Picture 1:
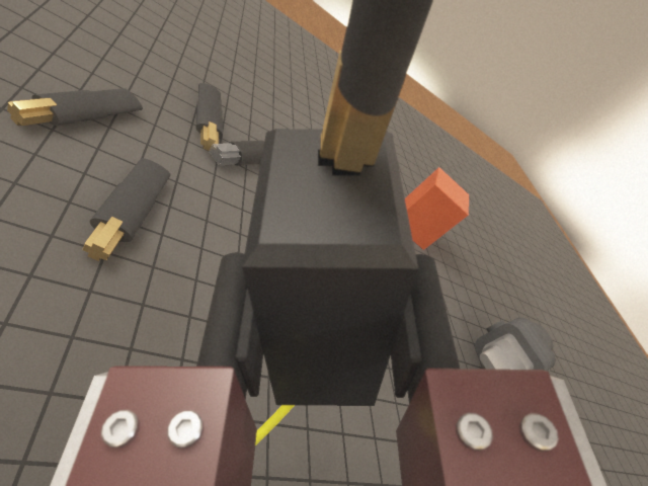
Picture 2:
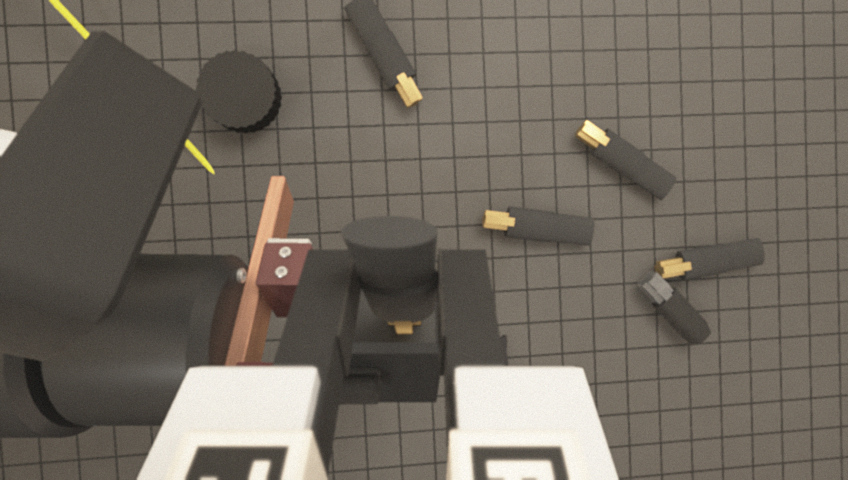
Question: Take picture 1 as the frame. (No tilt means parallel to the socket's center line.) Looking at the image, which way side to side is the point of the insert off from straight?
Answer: Left
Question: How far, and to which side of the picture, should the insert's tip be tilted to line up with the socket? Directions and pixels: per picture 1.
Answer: 10° to the right
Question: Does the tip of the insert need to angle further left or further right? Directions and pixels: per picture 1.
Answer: Further right
